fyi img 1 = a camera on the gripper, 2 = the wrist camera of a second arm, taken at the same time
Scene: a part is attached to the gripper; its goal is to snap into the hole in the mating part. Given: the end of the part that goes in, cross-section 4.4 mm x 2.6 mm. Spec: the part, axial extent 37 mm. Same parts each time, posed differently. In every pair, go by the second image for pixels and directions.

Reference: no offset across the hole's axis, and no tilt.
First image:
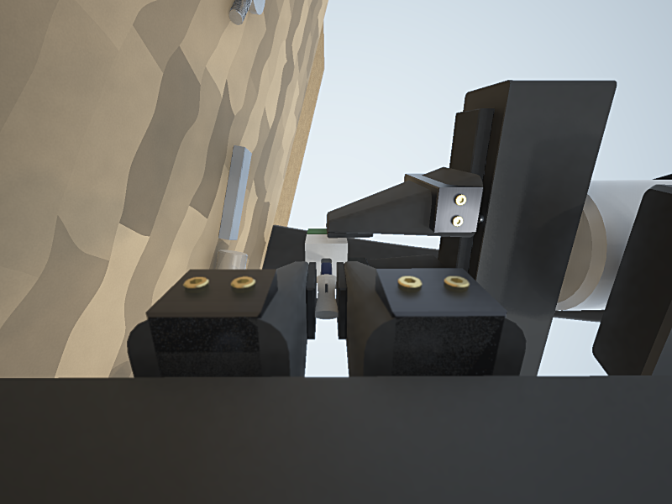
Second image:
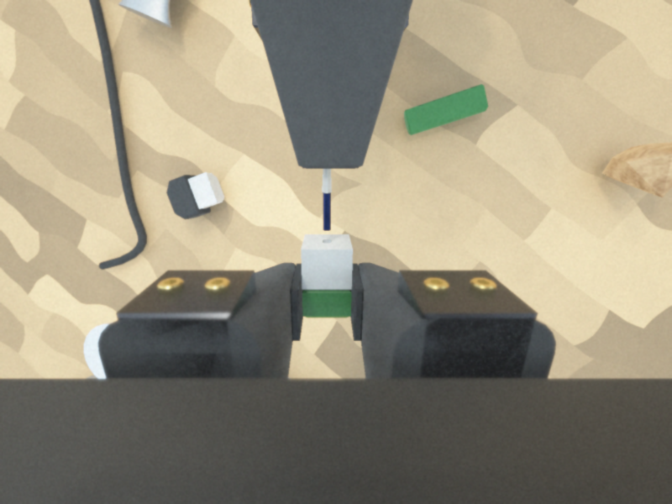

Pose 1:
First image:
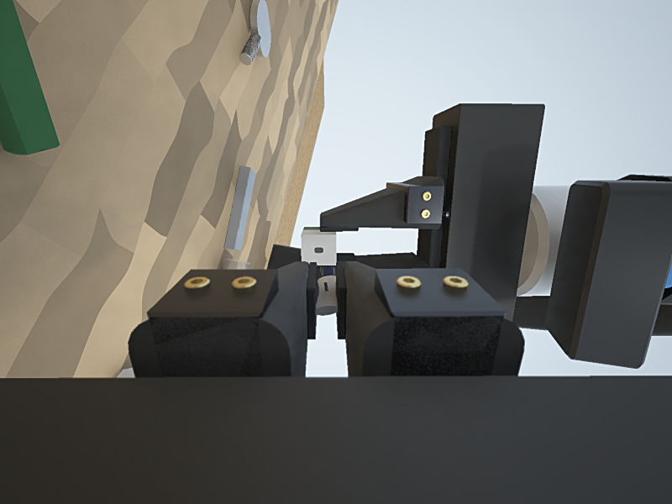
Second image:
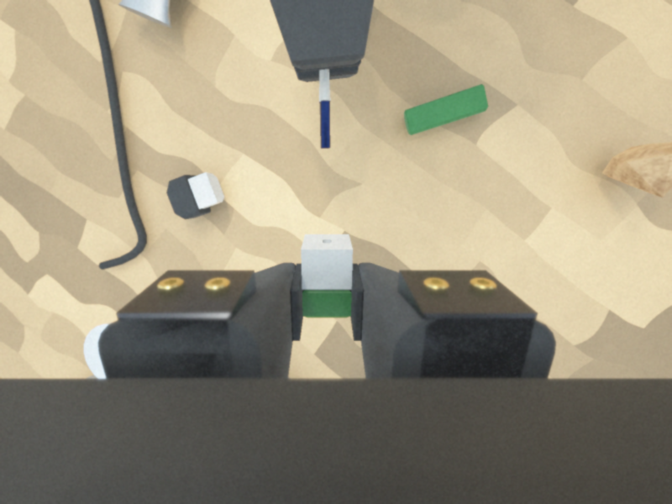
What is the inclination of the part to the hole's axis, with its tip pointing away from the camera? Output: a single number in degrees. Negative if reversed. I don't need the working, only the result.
-2

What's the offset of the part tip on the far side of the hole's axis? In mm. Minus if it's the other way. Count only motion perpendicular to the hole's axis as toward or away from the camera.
-5

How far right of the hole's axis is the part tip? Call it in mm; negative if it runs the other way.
0
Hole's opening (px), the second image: [326, 241]
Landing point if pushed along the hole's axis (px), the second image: [325, 245]
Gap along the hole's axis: 29 mm
